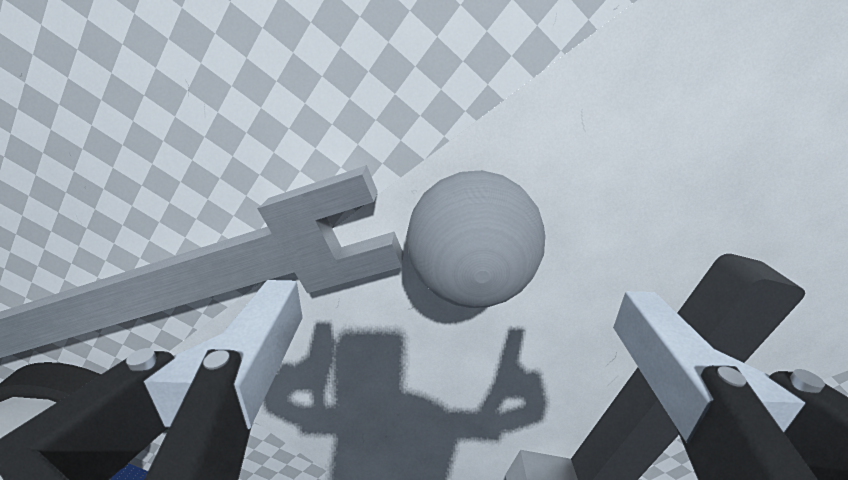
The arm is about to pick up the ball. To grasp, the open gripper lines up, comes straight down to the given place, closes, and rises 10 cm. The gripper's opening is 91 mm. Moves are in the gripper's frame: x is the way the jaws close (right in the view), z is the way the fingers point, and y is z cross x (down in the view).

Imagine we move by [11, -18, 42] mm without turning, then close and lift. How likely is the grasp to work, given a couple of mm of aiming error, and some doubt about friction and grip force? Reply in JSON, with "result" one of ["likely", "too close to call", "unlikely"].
{"result": "unlikely"}

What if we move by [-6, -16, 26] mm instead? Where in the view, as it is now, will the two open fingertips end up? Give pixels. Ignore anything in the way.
[300, 210] and [578, 218]

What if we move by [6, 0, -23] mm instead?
[296, 362] and [691, 375]
